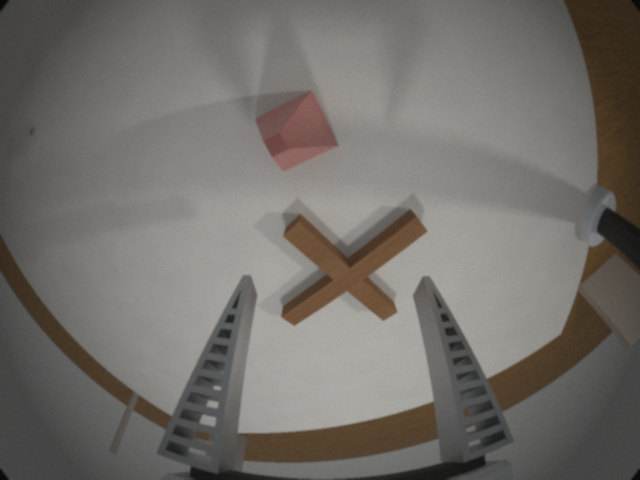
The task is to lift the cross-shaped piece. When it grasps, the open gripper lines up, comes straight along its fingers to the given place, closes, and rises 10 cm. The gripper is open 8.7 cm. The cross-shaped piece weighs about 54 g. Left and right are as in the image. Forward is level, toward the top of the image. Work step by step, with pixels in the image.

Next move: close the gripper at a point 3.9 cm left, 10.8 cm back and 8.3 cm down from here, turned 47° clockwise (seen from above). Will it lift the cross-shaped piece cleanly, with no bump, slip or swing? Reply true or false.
Open fingertips: [260, 291] and [320, 334]
Their height above the table: 1.2 cm
Way in: clear.
The fingers overlap it by 0.6 cm from their tips.
Width at the pads: 1.8 cm
Once gripped, the pads press on it head-on.
Weight: about 54 g
Center of mass: [347, 274]
The pads can hold that.
Answer: true
